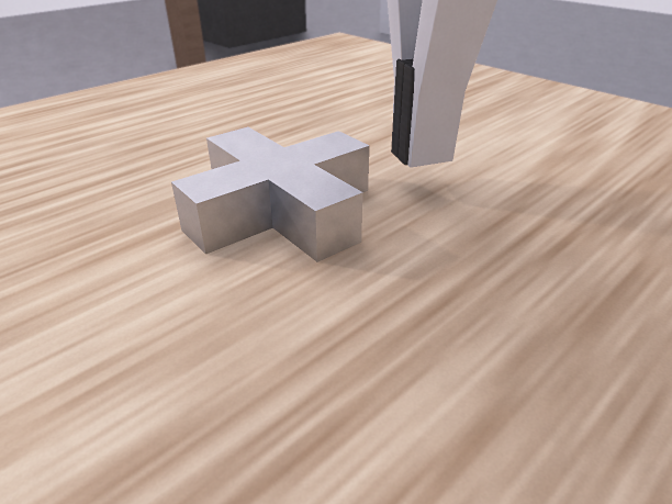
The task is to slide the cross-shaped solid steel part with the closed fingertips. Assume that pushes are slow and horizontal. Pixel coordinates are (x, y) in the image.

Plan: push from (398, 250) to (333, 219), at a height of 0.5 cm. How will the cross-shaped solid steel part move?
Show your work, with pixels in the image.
In the image, it goes mostly left.
The center of mass is at (278, 186). Projected to the push's height, it's at (279, 198).
The push's line passes through the center of mass.
Pushing left, through the center of mass, slides it with almost no turn.
Answer: It slides along with almost no turn.
